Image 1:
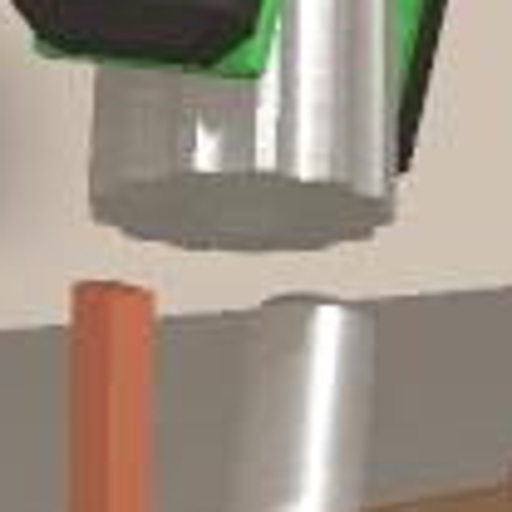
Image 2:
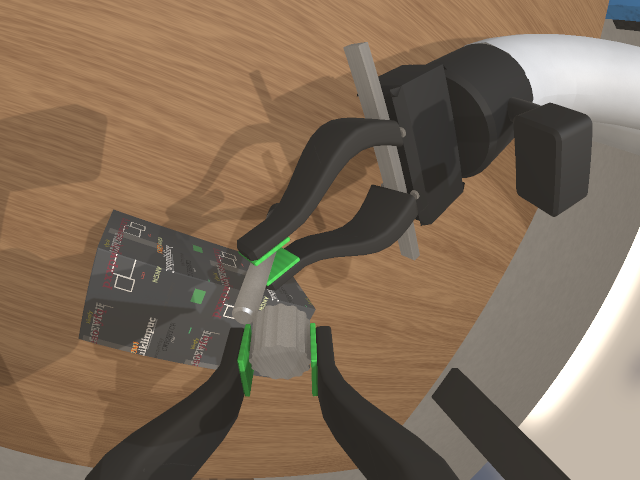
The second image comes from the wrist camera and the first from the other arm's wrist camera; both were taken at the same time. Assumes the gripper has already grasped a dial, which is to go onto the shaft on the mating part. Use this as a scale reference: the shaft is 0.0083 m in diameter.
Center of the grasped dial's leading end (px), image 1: (240,215)
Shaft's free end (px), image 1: (312,309)
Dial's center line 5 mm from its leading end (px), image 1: (243,134)
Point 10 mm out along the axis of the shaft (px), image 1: (326,168)
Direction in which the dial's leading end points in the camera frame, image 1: [0.00, 0.96, -0.27]
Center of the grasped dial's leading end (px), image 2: (281,323)
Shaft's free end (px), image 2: (243,317)
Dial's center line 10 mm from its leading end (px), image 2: (280,348)
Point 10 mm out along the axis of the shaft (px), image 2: (235,340)
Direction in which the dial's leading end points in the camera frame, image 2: [-0.04, -0.59, 0.81]
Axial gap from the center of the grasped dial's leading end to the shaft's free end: 0.001 m
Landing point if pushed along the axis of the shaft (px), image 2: (282,320)
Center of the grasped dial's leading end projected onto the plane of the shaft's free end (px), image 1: (238,235)
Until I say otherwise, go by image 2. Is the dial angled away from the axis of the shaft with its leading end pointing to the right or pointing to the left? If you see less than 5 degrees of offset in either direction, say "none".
Left
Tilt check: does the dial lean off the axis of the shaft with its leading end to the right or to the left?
Left
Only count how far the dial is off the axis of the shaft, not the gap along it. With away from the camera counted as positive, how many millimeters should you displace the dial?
4 mm
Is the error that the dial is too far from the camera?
No
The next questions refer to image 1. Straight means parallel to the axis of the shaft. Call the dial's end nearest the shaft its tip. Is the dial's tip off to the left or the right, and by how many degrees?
The right, 5°
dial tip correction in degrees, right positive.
-5
